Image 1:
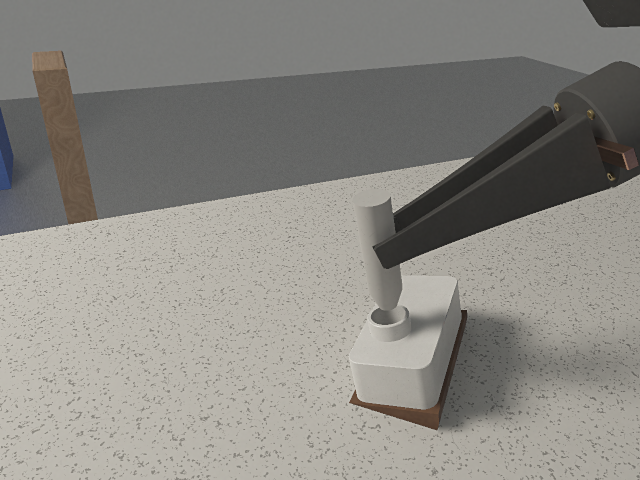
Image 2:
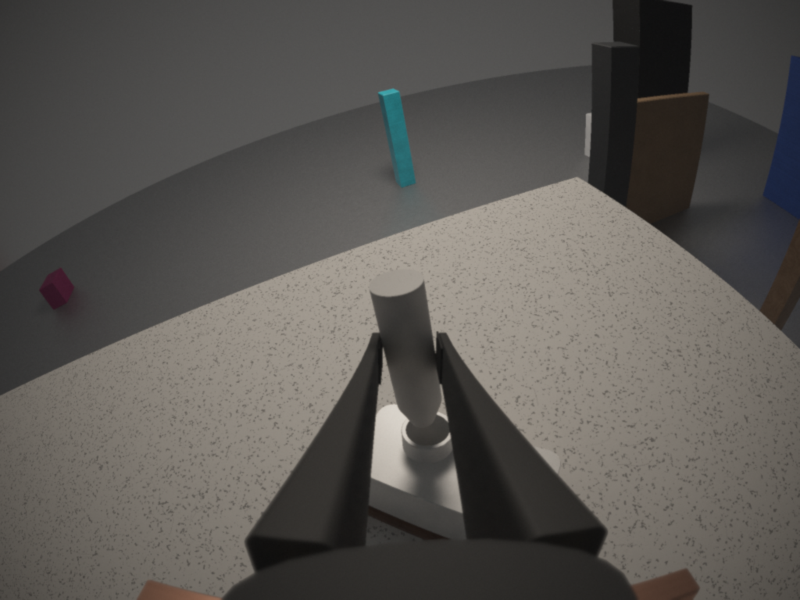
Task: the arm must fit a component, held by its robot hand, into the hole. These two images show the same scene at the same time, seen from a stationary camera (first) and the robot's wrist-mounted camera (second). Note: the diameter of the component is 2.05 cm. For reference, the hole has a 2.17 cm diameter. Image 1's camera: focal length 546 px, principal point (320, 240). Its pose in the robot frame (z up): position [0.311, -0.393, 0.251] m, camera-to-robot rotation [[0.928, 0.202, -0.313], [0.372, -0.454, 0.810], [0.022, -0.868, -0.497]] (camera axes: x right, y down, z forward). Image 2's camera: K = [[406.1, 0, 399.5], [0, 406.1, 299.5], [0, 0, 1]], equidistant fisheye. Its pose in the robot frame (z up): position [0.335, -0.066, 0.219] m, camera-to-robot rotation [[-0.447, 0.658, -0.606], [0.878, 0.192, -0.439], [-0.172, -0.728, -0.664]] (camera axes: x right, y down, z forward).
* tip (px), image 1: (387, 304)
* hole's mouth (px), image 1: (388, 314)
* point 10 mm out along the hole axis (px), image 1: (385, 301)
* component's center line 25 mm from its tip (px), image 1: (382, 271)
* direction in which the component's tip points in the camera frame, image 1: [0.18, 0.85, 0.50]
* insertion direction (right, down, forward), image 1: [0.20, 0.89, 0.41]
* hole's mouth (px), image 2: (427, 428)
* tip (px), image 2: (422, 418)
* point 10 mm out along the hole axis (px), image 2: (427, 415)
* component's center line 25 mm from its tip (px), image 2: (415, 380)
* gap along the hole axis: 0.008 m
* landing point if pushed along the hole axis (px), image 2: (423, 430)
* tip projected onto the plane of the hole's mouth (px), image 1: (389, 316)
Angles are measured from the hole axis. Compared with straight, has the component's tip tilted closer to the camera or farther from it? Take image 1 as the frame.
Farther from the camera.
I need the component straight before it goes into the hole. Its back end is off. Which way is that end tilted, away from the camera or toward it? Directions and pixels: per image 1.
Toward the camera.
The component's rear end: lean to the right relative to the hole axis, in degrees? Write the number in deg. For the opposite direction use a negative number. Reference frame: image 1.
1
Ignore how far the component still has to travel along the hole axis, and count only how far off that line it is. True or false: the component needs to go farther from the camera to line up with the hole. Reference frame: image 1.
True
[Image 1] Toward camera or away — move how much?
2 mm away from the camera.
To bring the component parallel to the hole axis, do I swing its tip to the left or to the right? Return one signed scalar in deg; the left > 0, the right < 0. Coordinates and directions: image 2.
6
